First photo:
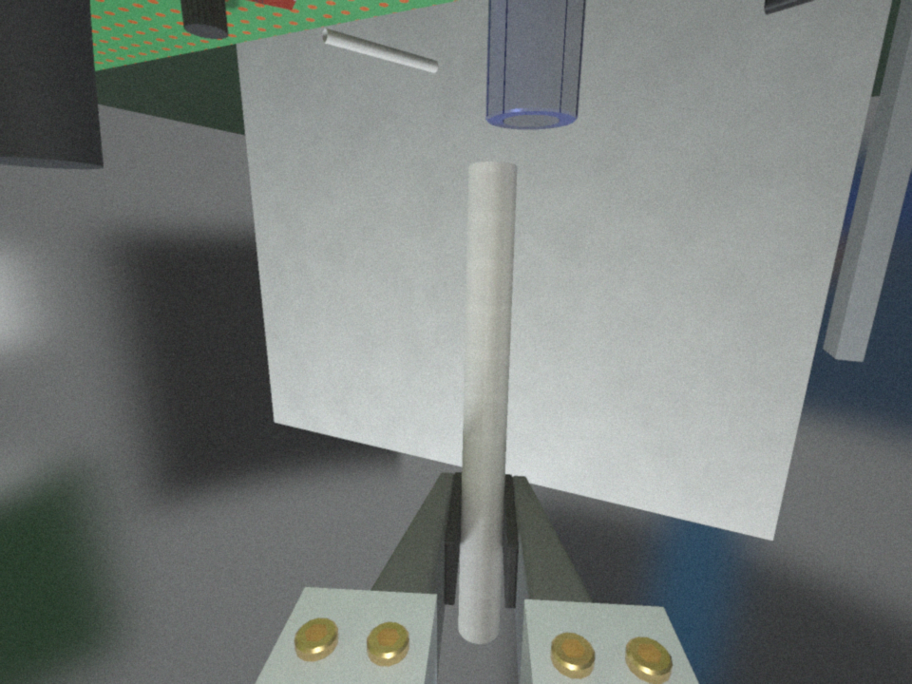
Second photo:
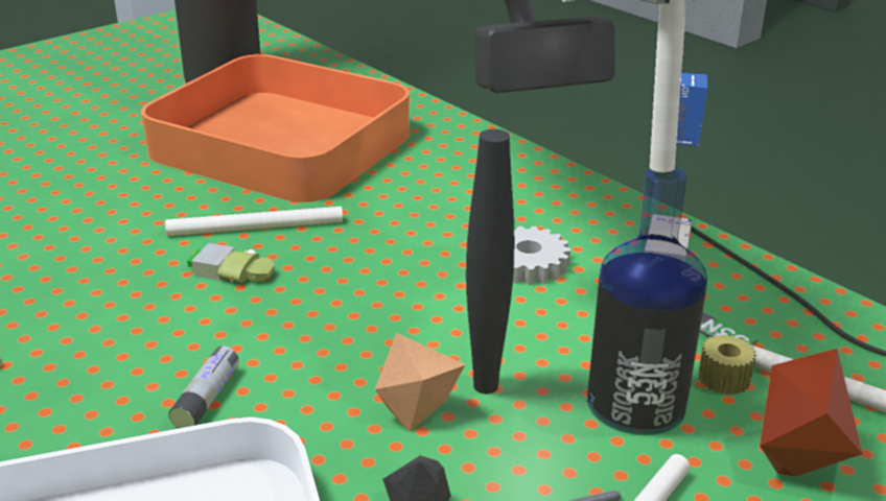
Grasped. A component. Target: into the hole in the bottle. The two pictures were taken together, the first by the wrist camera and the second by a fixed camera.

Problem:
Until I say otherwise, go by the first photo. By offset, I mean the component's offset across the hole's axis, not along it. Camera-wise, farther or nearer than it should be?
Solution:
Farther
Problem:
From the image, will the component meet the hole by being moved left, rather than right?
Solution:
No
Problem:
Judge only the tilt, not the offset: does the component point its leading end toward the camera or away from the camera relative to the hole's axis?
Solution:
away
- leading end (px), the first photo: (493, 167)
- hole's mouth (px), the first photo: (531, 121)
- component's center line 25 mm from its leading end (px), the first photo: (489, 287)
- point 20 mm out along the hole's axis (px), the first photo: (525, 229)
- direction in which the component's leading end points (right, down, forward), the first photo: [0.02, -0.99, -0.16]
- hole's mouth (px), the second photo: (666, 174)
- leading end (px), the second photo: (662, 167)
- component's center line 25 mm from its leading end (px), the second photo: (665, 110)
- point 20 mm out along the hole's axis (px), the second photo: (672, 132)
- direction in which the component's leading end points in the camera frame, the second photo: [0.03, 0.90, 0.44]
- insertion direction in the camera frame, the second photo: [-0.01, 0.85, 0.52]
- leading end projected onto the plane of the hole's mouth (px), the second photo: (660, 183)
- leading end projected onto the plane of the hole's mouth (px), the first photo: (494, 127)
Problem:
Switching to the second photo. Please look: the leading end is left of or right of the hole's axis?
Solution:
left
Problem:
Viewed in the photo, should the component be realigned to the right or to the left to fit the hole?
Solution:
Right
